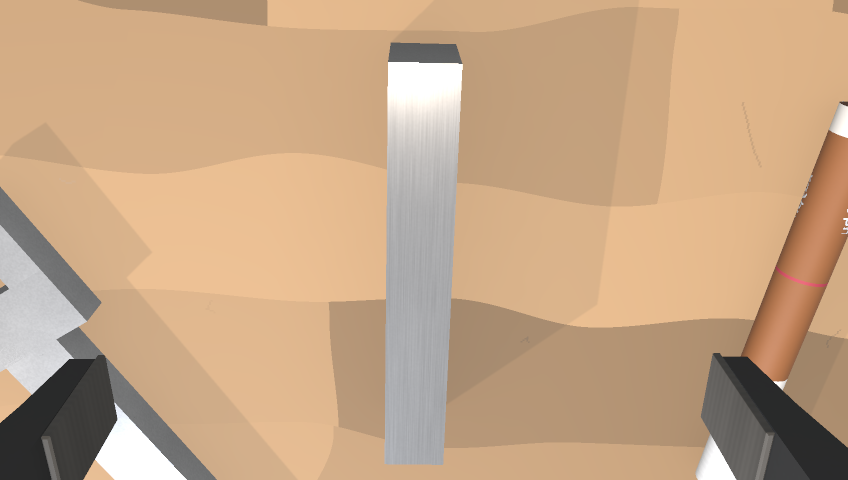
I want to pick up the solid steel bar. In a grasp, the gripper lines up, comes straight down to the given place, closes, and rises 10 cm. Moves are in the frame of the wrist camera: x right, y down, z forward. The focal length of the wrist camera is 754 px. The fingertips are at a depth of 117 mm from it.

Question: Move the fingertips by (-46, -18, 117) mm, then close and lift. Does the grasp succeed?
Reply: No
